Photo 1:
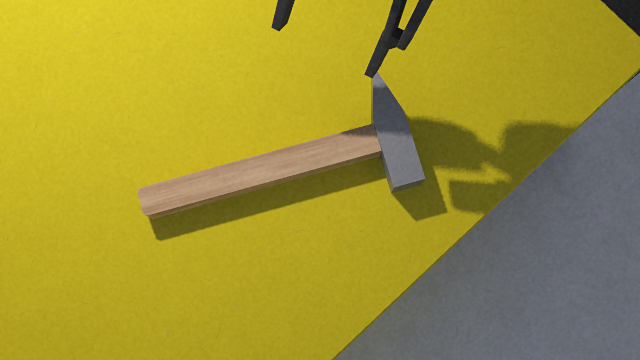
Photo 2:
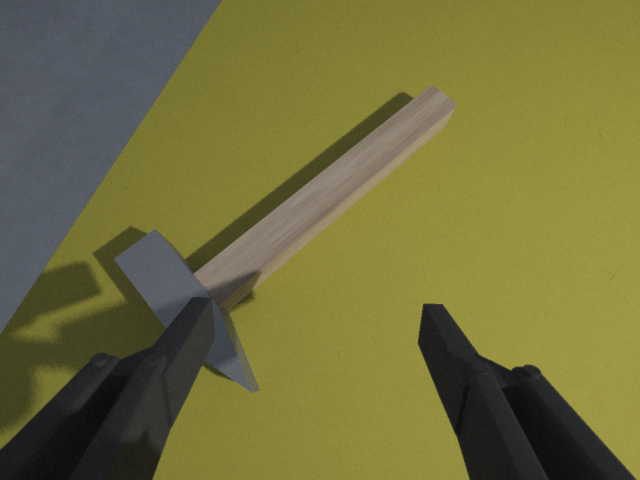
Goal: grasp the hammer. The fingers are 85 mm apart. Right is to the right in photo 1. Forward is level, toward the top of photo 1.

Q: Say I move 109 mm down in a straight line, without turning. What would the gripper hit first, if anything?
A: The hammer
